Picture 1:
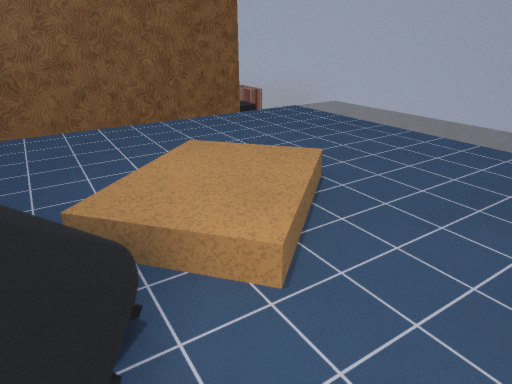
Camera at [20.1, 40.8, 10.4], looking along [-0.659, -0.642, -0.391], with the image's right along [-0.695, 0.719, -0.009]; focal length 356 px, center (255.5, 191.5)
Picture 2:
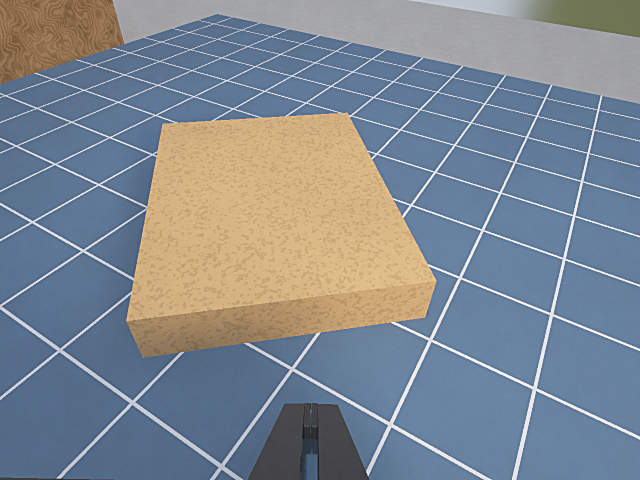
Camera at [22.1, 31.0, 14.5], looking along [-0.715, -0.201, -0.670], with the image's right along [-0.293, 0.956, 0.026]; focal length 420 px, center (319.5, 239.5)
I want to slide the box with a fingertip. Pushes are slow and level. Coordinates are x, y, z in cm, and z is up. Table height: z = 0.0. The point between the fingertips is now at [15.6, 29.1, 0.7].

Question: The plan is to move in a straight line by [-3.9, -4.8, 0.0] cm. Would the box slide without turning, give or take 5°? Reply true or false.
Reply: false

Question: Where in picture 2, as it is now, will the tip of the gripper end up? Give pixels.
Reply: [233, 291]

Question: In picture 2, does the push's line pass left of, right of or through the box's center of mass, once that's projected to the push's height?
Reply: Left of it

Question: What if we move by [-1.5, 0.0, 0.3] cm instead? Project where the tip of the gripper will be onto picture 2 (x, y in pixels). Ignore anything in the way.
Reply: [323, 367]
